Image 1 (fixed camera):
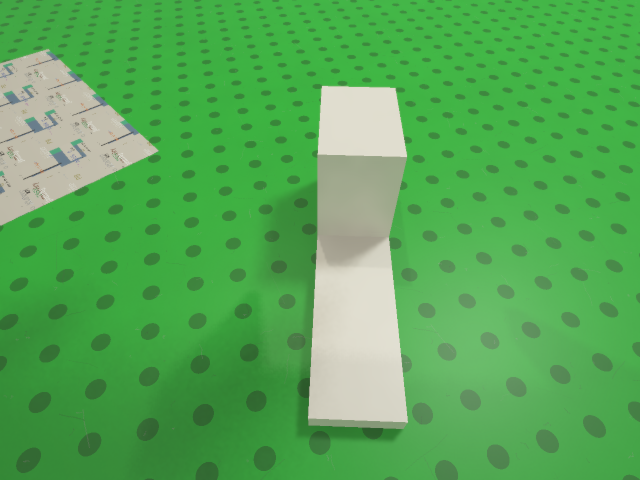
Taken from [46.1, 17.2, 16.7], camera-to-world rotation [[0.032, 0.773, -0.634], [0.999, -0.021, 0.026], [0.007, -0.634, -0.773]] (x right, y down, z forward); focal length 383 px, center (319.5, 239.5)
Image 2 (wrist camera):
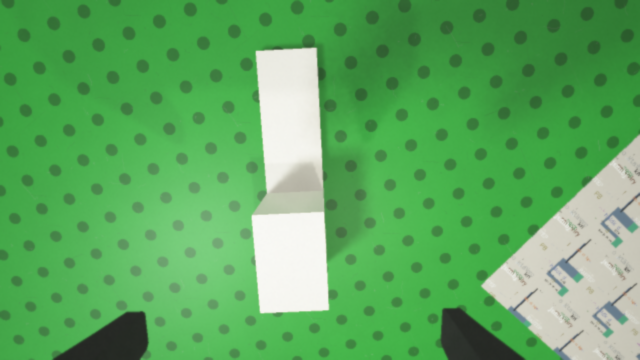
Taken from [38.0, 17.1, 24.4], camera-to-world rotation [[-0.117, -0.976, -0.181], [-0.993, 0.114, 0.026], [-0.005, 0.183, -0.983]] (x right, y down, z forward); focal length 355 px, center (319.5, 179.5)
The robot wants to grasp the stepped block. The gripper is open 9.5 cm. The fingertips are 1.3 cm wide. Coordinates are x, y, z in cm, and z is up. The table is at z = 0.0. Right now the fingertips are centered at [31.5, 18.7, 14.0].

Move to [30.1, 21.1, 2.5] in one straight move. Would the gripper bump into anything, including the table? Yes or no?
No

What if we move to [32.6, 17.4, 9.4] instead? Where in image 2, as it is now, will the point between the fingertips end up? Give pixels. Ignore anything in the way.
[329, 239]

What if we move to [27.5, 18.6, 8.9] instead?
[314, 335]

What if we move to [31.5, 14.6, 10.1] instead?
[396, 262]

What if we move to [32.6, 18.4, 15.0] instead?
[296, 308]
